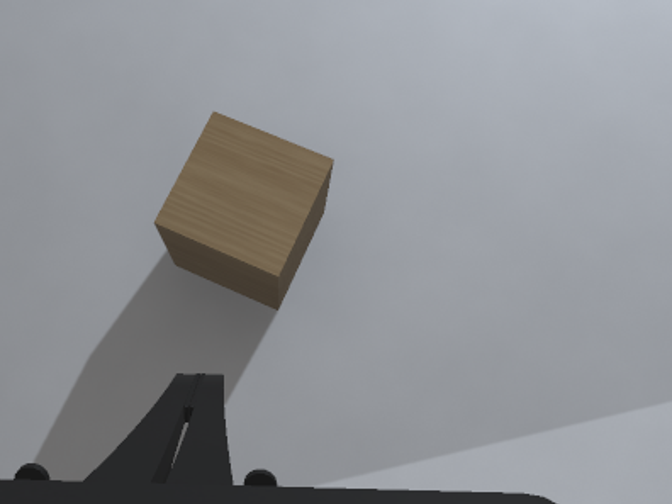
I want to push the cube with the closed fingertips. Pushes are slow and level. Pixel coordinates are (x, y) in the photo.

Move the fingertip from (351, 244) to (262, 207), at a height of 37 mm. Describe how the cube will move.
It slides along with almost no turn.
